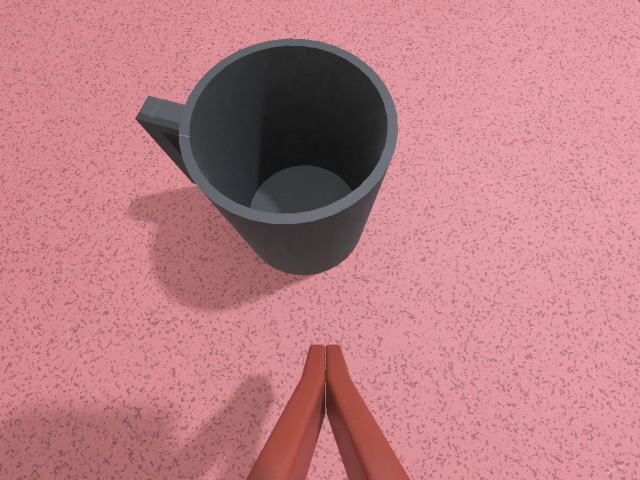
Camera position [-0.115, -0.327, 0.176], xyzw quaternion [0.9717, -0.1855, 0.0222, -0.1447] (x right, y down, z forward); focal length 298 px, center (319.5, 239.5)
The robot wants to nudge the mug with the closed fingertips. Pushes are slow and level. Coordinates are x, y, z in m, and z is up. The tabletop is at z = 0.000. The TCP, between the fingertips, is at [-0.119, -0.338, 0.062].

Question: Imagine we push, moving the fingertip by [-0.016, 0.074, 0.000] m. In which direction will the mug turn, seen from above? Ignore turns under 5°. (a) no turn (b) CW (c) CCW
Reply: b

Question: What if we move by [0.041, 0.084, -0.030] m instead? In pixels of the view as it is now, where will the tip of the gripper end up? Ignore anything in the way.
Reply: [338, 171]

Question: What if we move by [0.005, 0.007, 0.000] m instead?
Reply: [331, 340]

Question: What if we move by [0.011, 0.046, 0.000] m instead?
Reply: [308, 236]

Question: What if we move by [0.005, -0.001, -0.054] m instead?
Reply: [334, 349]

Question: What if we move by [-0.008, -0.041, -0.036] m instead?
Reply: [342, 459]
